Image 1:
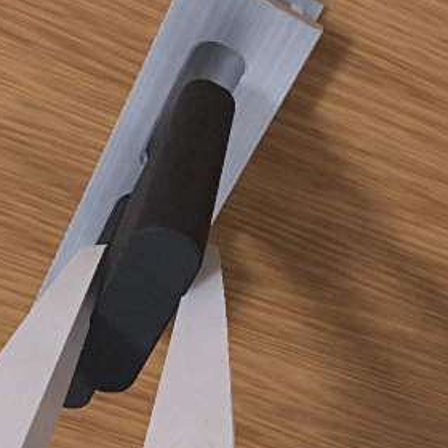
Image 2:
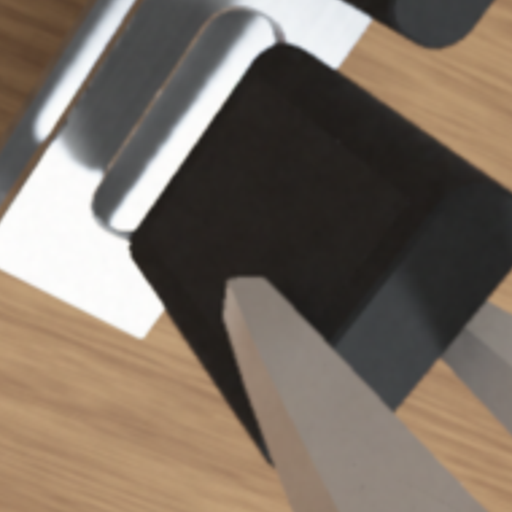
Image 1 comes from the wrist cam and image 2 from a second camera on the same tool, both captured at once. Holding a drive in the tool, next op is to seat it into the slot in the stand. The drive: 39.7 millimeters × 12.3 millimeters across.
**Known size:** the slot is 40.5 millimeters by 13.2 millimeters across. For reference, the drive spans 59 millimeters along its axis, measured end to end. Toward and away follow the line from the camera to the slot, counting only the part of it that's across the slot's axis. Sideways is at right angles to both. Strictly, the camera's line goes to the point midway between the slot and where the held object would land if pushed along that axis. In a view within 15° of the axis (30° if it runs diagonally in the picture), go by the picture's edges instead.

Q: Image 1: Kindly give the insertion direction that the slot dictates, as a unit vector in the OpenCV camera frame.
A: [-0.01, -0.58, 0.81]
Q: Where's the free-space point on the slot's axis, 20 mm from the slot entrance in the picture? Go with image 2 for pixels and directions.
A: [227, 170]
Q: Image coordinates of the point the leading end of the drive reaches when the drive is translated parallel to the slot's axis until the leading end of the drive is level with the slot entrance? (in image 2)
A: [185, 126]
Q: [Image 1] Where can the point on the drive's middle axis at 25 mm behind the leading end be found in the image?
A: [163, 211]
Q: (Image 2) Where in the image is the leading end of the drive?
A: [223, 164]
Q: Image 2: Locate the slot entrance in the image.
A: [185, 128]
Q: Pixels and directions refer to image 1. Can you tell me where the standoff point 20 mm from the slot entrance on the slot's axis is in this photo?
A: [180, 155]
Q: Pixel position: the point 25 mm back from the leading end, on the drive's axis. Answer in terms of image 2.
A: [284, 226]
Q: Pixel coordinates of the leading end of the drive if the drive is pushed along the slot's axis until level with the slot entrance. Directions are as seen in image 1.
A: [192, 117]
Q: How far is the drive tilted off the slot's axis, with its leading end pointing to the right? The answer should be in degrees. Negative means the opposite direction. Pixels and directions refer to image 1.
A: 0
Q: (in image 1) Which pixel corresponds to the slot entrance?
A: [192, 116]
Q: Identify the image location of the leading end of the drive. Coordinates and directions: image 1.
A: [181, 153]
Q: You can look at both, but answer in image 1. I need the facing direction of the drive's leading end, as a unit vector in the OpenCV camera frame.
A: [-0.02, -0.58, 0.81]
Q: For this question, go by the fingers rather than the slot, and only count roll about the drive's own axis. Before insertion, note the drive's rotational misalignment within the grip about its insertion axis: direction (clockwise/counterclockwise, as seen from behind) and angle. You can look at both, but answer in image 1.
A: Clockwise, 30°
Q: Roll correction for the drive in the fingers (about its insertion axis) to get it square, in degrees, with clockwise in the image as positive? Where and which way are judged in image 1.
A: -30°
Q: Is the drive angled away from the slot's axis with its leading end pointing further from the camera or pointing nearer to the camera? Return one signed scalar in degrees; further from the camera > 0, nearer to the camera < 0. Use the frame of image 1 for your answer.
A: 0
